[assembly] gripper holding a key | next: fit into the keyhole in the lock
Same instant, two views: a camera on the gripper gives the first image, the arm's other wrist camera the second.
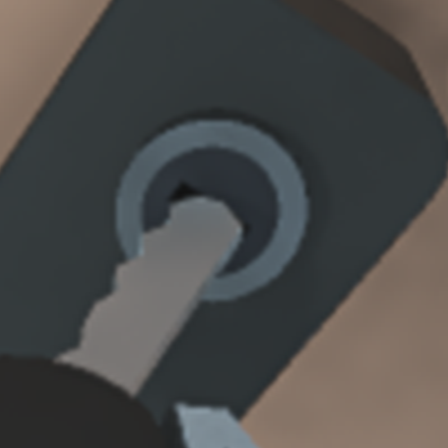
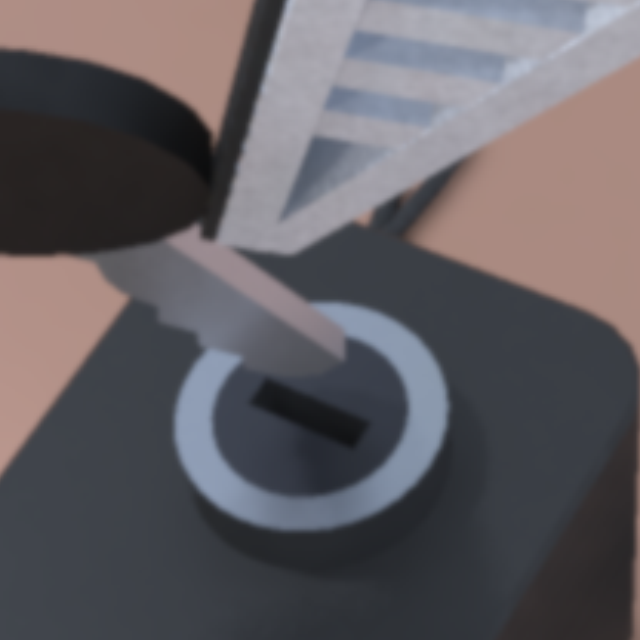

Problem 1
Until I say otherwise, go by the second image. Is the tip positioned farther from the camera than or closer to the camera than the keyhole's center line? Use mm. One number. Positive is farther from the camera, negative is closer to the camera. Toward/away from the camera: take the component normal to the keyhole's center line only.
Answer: +1.7
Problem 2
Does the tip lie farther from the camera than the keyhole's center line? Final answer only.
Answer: Yes
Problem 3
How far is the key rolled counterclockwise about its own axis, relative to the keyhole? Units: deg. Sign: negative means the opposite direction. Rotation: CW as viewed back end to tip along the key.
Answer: +23
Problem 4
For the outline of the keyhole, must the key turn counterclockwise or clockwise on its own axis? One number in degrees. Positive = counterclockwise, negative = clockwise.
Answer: -23
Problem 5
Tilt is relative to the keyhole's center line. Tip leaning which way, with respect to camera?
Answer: Away from the camera.
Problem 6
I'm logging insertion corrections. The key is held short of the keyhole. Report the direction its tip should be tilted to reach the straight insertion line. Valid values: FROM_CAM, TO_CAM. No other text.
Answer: TO_CAM
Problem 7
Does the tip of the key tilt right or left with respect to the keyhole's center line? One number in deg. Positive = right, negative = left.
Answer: +20
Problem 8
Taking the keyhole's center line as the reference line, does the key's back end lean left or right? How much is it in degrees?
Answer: Left, 20 degrees
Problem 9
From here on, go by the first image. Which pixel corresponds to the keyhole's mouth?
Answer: (209, 213)
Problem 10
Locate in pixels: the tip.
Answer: (210, 209)
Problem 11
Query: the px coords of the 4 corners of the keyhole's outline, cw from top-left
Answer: (182, 180), (251, 227), (236, 246), (167, 199)
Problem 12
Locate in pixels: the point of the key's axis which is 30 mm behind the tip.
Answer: (90, 371)
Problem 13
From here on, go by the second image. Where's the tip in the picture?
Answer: (304, 360)
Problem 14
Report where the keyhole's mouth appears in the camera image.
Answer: (309, 413)
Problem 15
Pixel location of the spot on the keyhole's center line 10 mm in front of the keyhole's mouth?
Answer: (294, 336)
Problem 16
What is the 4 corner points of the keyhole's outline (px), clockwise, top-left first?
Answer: (266, 377), (372, 422), (353, 450), (247, 404)
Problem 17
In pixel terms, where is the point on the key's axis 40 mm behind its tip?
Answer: (31, 183)
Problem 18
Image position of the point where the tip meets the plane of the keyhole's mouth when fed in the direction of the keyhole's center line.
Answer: (310, 394)
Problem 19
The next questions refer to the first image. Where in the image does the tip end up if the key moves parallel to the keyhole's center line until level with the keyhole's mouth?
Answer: (211, 198)
